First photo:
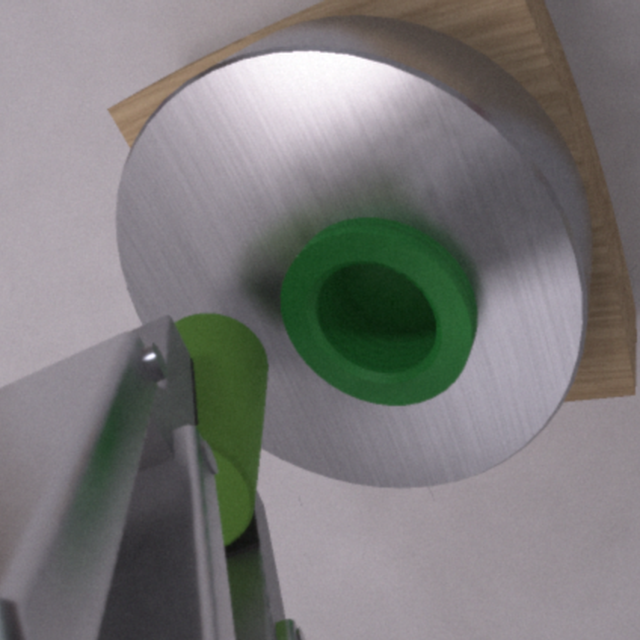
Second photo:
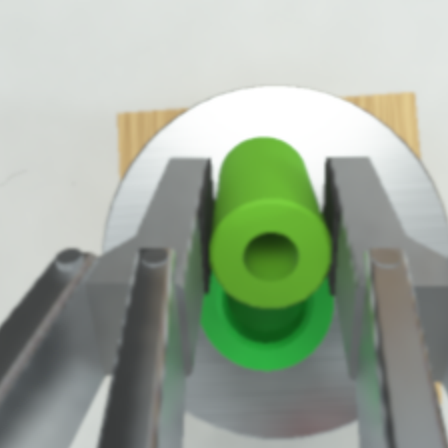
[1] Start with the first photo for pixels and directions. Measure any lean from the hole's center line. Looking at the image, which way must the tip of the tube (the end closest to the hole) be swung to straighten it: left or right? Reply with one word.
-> right

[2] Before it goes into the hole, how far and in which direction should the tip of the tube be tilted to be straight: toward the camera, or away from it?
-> 20° toward the camera

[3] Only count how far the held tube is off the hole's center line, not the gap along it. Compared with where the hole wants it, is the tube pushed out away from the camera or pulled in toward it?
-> Pushed out

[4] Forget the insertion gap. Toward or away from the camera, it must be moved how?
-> Toward the camera

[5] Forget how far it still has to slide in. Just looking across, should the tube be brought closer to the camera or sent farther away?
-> closer

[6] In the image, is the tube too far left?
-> Yes

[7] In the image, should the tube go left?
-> No
